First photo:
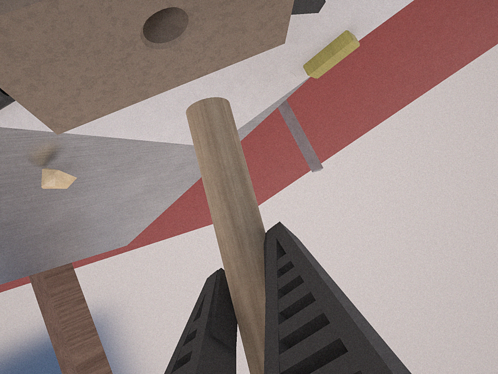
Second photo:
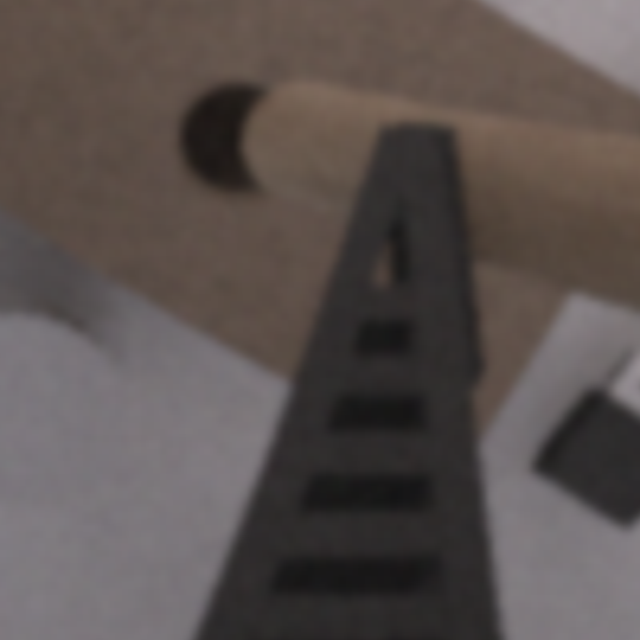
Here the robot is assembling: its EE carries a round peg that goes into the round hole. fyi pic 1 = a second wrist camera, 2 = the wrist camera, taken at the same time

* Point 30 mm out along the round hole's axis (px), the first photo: [208, 113]
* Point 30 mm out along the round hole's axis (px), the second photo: [305, 148]
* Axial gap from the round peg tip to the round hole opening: 28 mm
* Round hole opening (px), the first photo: [167, 29]
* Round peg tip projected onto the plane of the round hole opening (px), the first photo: [169, 30]
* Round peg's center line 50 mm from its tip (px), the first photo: [253, 281]
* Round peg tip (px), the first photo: [208, 108]
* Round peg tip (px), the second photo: [301, 139]
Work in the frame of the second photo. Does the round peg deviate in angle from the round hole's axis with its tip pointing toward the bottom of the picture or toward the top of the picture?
Up
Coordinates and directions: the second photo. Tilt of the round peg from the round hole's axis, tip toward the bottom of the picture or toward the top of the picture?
Up
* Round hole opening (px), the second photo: [239, 138]
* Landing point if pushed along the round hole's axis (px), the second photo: [240, 131]
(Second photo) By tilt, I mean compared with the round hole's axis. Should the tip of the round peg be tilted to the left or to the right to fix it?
The tip should be tilted to the right.
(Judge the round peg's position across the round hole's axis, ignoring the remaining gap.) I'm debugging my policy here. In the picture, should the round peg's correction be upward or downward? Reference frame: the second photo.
Downward
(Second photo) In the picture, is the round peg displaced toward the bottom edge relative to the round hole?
No
